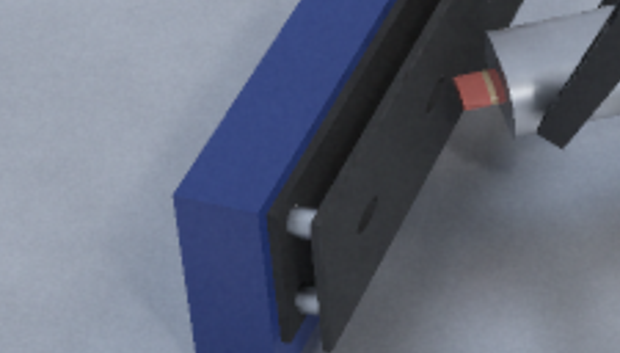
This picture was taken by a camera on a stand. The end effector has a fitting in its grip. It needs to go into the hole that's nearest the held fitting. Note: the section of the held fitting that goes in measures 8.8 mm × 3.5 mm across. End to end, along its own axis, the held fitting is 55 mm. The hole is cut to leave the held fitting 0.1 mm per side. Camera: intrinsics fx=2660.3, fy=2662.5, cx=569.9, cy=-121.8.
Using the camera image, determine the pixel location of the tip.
x=458, y=94
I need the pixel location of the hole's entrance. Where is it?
x=435, y=94
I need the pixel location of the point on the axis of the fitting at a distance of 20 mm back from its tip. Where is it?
x=570, y=69
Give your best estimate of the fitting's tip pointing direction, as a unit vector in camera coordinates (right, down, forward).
[-0.96, 0.20, -0.18]
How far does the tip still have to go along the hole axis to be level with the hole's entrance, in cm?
0.36 cm
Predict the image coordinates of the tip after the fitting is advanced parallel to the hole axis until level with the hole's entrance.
x=439, y=90
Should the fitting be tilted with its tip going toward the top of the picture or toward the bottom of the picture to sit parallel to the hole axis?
Up
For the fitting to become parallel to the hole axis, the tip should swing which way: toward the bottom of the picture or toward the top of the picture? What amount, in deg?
Up, 23°
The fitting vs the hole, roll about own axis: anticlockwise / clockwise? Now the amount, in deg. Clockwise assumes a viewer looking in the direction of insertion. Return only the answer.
Clockwise, 2°
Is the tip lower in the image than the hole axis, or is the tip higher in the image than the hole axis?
Higher
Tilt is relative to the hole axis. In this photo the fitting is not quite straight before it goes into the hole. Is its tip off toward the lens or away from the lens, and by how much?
Toward the lens, 25°
